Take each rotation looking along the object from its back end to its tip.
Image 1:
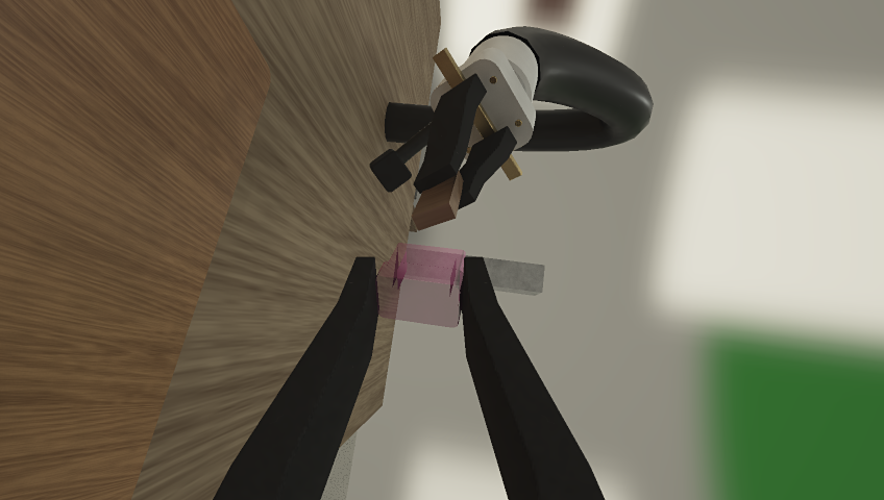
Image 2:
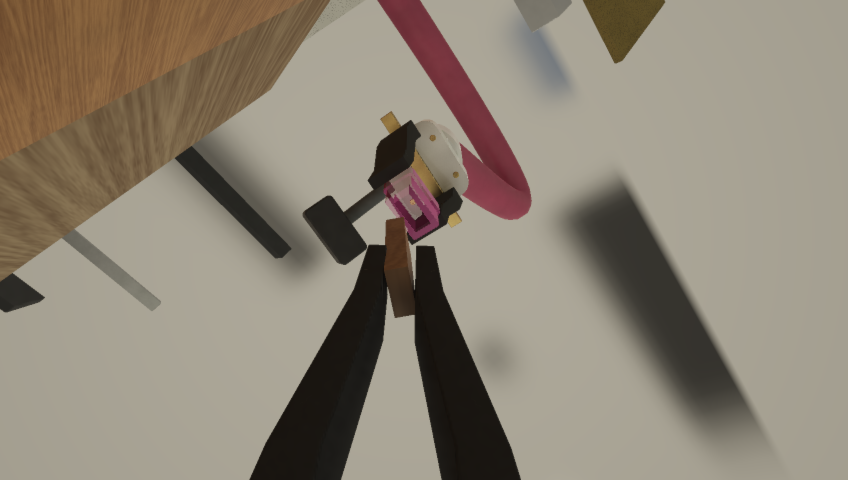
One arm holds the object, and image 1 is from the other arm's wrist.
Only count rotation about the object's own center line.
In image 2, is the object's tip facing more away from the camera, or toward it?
away

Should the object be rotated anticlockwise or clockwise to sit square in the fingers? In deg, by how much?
clockwise, 11°
